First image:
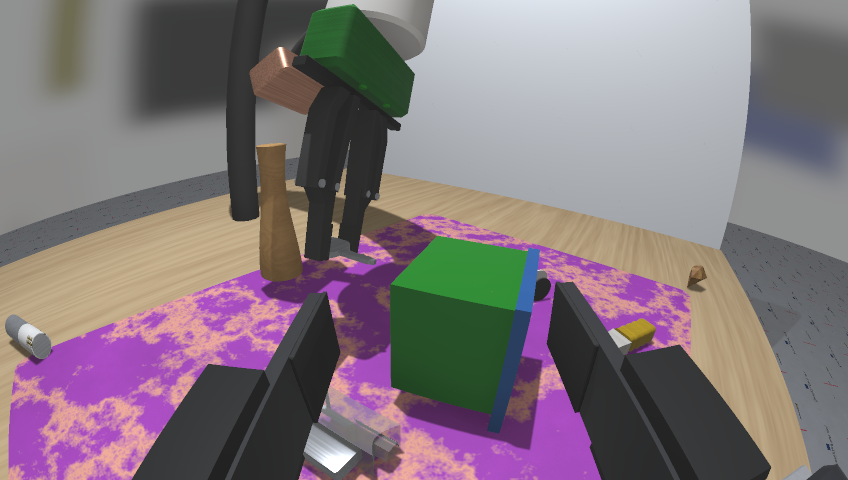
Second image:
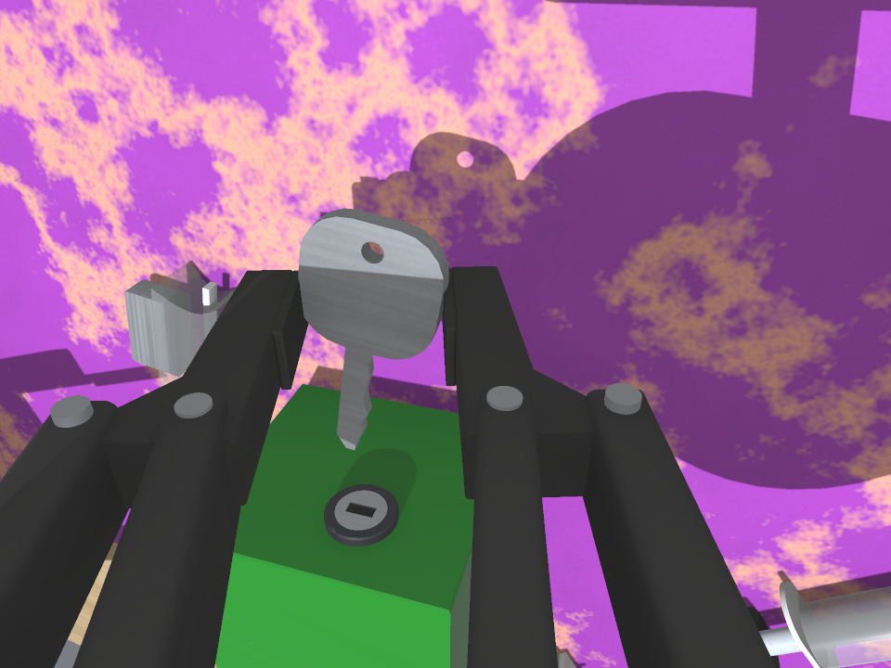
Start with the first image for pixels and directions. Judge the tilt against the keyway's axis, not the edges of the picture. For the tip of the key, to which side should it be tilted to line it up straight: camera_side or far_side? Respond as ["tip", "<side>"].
["tip", "far_side"]

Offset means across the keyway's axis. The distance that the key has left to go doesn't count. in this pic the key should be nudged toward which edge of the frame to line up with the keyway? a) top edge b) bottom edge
b

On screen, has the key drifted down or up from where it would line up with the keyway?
Up

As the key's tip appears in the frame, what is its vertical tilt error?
Tip tilted down

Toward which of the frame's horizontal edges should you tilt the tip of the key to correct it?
Toward the top edge

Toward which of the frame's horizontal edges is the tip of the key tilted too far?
Toward the bottom edge
